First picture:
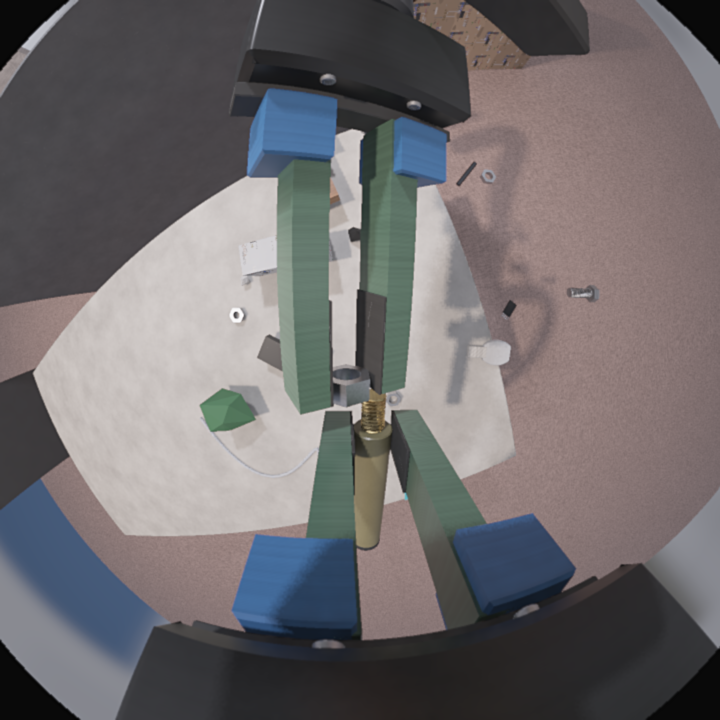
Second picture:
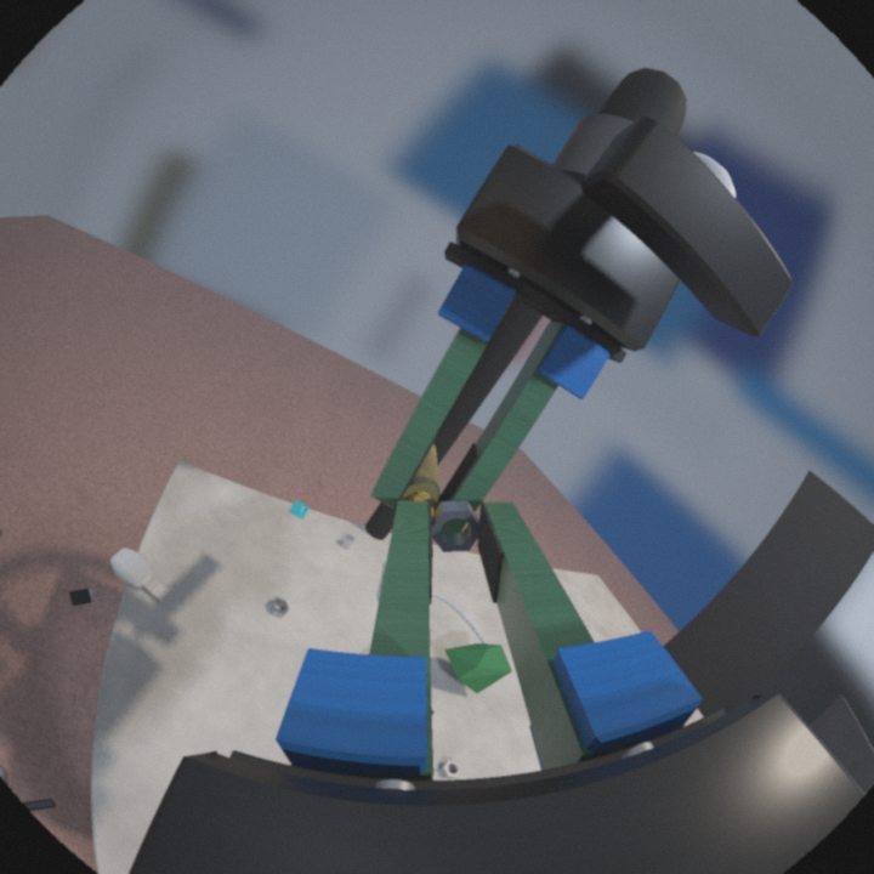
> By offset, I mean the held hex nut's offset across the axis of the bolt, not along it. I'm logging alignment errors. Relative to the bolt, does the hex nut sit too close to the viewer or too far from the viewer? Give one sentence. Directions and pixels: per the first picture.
It sits too close to the viewer.
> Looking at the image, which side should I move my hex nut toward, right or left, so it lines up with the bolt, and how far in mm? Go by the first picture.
Right, 13 mm
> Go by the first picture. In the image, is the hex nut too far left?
Yes
